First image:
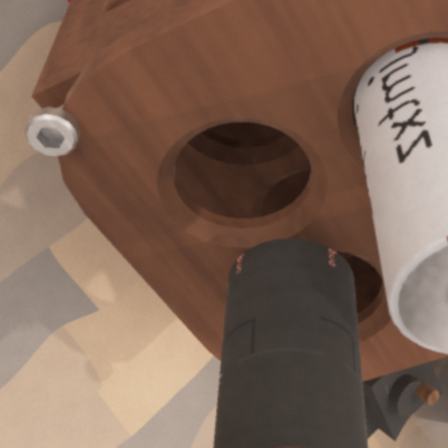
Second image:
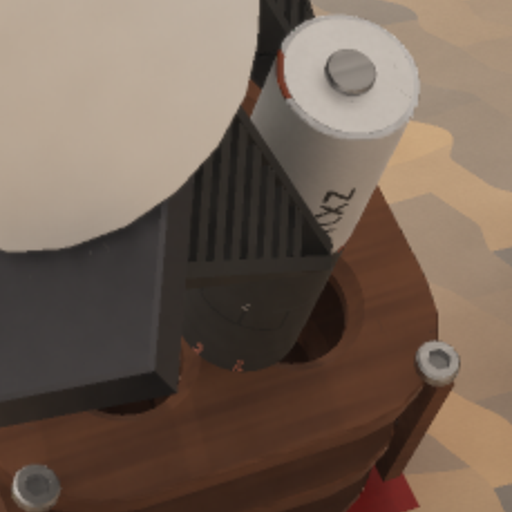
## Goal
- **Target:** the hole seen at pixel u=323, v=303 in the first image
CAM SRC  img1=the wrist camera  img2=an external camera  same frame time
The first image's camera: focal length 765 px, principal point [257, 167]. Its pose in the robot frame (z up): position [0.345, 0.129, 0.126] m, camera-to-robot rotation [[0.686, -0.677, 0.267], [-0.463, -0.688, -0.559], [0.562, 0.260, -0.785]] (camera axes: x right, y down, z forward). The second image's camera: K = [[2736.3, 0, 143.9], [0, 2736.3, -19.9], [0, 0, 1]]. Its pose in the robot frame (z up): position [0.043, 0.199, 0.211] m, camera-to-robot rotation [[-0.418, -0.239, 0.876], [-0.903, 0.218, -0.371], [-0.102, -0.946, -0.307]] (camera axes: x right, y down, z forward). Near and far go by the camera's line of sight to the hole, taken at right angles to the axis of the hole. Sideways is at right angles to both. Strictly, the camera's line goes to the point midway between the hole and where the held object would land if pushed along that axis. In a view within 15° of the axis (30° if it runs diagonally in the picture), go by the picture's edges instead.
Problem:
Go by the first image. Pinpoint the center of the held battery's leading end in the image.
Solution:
[290, 281]

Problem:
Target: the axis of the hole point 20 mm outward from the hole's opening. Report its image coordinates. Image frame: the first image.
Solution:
[333, 418]

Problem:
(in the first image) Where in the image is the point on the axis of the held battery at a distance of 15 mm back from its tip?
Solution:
[290, 367]

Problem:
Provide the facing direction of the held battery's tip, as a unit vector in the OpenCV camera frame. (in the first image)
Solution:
[0.04, -0.63, 0.78]

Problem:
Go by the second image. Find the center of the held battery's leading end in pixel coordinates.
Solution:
[237, 314]

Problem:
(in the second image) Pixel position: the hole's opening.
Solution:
[287, 298]

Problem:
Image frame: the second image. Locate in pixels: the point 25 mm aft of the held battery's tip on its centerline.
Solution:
[276, 230]

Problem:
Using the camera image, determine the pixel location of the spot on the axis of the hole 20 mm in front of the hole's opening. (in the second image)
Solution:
[320, 228]

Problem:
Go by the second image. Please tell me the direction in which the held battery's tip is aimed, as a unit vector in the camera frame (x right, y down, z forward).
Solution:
[-0.18, 0.55, 0.81]

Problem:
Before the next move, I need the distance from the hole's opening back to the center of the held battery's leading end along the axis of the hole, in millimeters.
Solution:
2

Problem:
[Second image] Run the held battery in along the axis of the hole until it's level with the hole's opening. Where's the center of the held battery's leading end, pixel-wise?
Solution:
[233, 322]

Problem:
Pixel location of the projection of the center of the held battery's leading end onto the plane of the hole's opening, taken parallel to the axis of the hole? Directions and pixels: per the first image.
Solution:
[290, 268]

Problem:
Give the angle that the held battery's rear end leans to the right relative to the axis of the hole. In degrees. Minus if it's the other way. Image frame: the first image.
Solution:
-2

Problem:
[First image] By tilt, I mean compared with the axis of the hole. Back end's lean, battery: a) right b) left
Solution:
b

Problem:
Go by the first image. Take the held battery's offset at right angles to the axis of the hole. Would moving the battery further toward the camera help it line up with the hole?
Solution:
No
